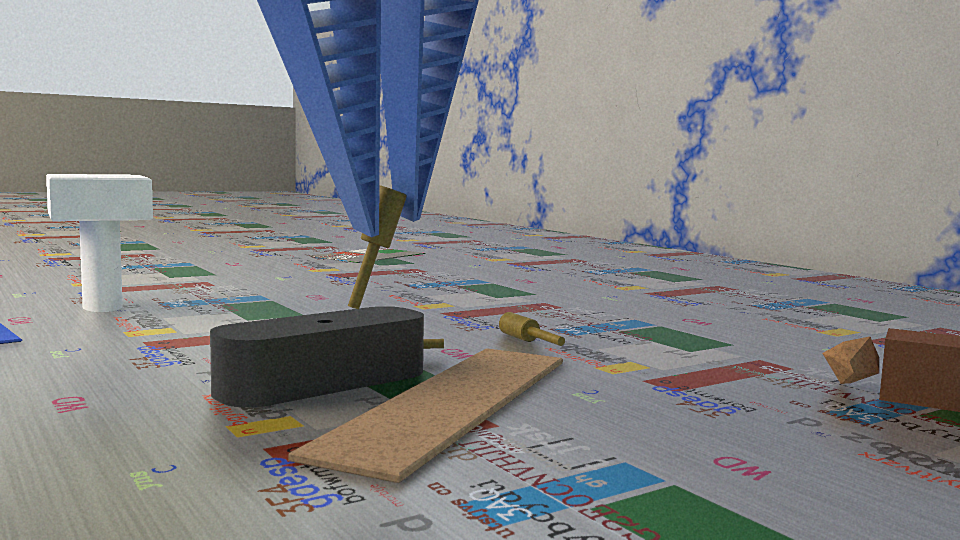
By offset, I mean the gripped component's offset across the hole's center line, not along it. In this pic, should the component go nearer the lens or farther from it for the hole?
Farther

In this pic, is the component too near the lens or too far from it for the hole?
Too near

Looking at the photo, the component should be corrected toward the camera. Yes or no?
No

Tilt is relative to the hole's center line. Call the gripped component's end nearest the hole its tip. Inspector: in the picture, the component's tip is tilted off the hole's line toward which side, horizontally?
Left

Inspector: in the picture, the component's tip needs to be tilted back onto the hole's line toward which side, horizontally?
Right

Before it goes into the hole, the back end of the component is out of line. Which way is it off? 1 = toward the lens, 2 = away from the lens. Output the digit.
2

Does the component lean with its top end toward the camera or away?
away

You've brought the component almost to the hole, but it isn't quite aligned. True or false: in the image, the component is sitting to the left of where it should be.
False

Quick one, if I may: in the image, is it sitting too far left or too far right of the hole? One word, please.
right

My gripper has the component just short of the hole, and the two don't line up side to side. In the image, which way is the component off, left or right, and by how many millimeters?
Right, 10.5 mm
